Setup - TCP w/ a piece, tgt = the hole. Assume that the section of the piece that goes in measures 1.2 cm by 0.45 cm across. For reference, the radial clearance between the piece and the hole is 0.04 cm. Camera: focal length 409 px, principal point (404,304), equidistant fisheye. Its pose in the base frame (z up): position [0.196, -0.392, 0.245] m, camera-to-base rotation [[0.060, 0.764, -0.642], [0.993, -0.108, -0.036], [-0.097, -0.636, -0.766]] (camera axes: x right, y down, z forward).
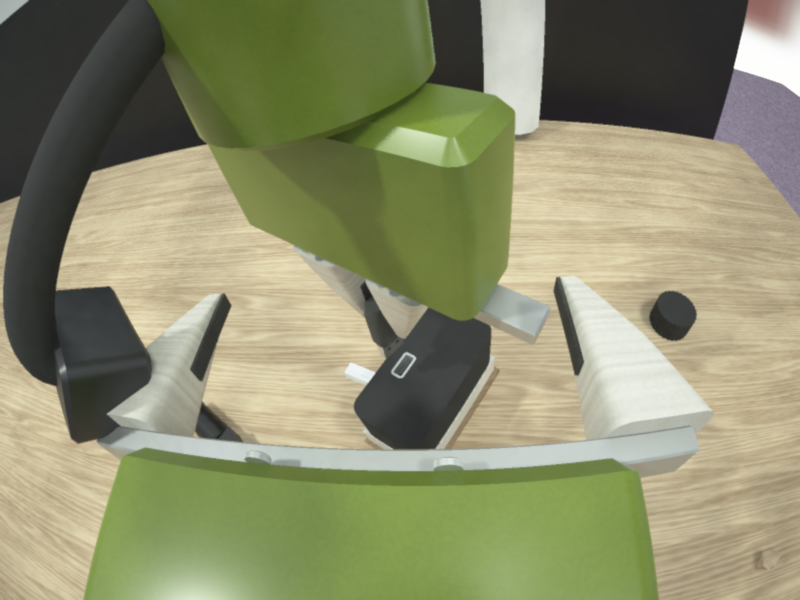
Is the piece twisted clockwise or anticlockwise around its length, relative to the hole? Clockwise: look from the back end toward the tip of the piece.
Clockwise
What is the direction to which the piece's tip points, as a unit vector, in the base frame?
[-0.02, 0.03, -1.00]
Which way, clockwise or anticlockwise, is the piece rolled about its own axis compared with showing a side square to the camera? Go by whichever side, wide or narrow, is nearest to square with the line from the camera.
Anticlockwise
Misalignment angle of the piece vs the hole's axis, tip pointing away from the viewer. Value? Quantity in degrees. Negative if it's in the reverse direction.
-2
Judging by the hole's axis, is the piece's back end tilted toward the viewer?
No
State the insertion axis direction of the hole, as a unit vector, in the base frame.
[-0.07, 0.05, -1.00]
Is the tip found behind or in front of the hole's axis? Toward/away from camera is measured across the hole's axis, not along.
In front
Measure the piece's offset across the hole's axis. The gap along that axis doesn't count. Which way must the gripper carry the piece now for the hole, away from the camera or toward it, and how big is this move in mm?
Away from the camera, 2.5 mm.
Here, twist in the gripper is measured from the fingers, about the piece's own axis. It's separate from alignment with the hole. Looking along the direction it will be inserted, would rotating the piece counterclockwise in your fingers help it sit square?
Yes
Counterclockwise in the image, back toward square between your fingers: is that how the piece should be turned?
Yes
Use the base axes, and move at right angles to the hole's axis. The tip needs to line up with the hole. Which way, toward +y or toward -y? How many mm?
2.4 mm +y
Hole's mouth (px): (403,365)
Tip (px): (391,348)
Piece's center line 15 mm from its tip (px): (386,331)
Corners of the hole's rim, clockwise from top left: (406,353), (414,358), (400,376), (392,372)
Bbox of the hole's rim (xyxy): [392, 353, 414, 376]
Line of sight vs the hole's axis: 28°
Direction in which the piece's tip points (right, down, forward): [0.13, 0.61, 0.78]
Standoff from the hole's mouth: 24.1 mm
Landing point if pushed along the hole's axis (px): (399,370)
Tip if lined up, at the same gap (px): (396,342)
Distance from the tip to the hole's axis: 3.9 mm
